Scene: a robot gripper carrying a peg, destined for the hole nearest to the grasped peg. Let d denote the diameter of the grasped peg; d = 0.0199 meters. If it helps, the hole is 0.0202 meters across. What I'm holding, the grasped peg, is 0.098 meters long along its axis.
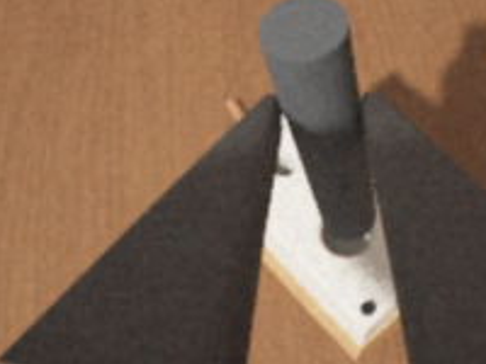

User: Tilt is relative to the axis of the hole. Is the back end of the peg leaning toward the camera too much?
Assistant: No
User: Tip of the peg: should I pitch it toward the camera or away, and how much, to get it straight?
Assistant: Away, 1.9°
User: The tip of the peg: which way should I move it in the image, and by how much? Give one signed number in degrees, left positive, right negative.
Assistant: 7.7°
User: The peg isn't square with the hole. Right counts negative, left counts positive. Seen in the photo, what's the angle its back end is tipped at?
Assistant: 7.7°
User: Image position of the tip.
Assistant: [348, 215]
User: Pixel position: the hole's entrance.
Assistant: [347, 231]
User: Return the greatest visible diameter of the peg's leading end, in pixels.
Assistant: 56 px
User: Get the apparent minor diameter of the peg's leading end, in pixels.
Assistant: 50 px
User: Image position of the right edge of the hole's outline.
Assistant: [373, 233]
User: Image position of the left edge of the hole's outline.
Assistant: [320, 228]
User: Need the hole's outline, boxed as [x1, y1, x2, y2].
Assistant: [320, 207, 373, 255]
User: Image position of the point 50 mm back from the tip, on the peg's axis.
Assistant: [330, 143]
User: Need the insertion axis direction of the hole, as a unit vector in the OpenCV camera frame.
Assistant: [-0.01, 0.59, 0.81]
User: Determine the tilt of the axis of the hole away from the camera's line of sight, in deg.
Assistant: 20.0°
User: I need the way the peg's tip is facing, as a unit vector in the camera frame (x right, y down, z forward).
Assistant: [0.12, 0.62, 0.78]
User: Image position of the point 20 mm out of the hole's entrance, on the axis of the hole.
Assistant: [348, 211]
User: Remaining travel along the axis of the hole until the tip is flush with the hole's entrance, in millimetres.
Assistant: Can't tell exactly from this far: about 2 to 25 mm. A closer look would settle it.
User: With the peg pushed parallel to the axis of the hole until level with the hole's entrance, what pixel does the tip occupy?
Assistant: [347, 231]
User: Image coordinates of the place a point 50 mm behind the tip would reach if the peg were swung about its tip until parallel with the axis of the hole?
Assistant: [354, 149]
